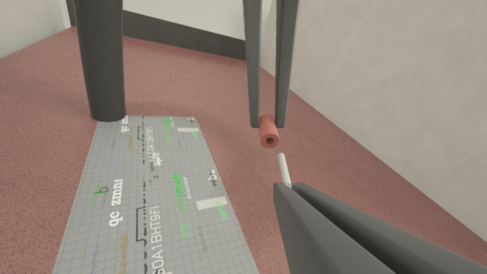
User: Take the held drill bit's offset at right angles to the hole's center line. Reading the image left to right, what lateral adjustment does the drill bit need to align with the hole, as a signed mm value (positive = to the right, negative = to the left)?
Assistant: -4.8 mm
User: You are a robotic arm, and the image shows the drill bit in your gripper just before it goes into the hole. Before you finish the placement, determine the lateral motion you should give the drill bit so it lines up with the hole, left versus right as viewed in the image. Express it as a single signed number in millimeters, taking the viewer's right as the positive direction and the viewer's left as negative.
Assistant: -4.8 mm
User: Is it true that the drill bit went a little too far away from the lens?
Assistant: Yes
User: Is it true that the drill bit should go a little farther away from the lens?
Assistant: No
